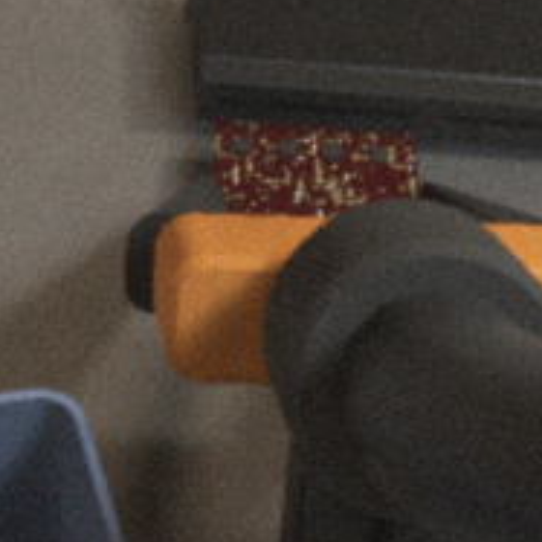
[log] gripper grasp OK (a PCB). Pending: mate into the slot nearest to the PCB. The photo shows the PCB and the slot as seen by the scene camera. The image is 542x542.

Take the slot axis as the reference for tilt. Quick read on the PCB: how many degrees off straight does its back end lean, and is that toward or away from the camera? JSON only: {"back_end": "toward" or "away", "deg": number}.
{"back_end": "toward", "deg": 4}

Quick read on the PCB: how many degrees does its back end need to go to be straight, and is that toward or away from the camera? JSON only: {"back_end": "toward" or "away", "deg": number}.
{"back_end": "away", "deg": 4}

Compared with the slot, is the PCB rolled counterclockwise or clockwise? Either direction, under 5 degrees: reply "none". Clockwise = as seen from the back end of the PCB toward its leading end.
none

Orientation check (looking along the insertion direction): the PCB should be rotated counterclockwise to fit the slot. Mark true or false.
False

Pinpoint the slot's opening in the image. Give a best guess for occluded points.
[316, 108]

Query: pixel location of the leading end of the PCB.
[313, 127]

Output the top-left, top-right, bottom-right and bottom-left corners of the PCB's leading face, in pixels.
[217, 118], [409, 131], [409, 135], [217, 123]

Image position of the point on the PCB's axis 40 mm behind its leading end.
[318, 209]

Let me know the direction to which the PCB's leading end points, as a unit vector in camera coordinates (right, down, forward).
[0.04, -0.68, 0.73]

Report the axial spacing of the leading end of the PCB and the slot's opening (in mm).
10.7 mm

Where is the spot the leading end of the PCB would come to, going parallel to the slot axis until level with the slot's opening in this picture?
[311, 104]

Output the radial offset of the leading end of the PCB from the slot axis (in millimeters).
2.3 mm
